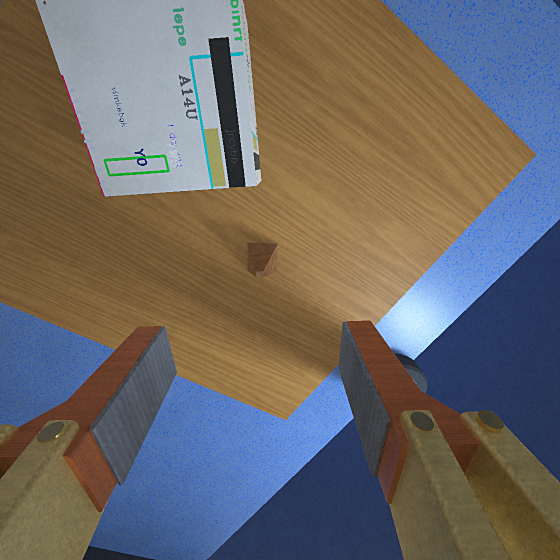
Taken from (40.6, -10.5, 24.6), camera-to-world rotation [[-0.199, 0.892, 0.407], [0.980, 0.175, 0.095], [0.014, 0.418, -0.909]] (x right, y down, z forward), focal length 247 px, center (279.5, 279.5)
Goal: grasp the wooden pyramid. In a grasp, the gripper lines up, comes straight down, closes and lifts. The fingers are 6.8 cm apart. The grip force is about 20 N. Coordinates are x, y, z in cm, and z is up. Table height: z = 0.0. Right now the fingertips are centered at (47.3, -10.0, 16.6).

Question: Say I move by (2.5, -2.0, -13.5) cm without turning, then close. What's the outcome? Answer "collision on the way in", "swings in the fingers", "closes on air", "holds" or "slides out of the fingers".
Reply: holds

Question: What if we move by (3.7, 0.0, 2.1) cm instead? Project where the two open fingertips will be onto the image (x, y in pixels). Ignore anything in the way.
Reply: (148, 461) and (324, 456)

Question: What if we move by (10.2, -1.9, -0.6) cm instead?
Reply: (138, 473) and (254, 469)
